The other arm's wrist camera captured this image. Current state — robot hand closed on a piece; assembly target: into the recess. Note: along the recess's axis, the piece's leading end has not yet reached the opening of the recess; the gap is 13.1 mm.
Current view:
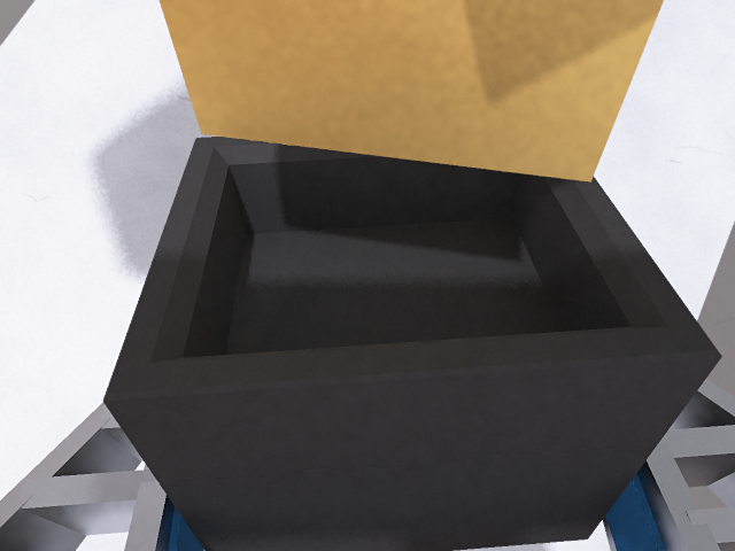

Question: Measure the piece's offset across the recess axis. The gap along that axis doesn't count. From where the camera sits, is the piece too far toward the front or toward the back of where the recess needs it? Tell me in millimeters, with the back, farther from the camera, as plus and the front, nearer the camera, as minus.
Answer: +4.8 mm

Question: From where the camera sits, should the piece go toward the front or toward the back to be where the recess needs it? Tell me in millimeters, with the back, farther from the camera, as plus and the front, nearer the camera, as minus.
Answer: -4.8 mm

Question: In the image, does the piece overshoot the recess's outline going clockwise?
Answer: Yes.

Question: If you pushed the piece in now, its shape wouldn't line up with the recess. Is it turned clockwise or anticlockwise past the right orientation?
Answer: It's turned clockwise past it.

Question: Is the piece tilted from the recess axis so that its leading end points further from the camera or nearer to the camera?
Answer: Further

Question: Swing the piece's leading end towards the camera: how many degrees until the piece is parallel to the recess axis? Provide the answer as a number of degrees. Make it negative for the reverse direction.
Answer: 7

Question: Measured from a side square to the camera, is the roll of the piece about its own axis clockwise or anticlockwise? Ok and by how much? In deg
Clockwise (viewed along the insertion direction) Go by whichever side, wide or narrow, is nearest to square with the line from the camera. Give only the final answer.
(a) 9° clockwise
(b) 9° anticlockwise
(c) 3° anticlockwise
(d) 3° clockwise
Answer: a
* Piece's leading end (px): (409, 81)
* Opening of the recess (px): (391, 217)
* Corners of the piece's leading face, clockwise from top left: (290, 13), (579, 37), (590, 183), (201, 135)
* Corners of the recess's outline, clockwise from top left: (225, 152), (529, 135), (638, 313), (176, 344)
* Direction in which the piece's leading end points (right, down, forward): [0.02, 0.64, 0.77]
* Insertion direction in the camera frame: [0.02, 0.72, 0.69]
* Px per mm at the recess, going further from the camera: 5.5
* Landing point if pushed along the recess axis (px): (406, 192)
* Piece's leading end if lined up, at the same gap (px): (393, 103)
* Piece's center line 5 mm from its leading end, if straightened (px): (411, 27)
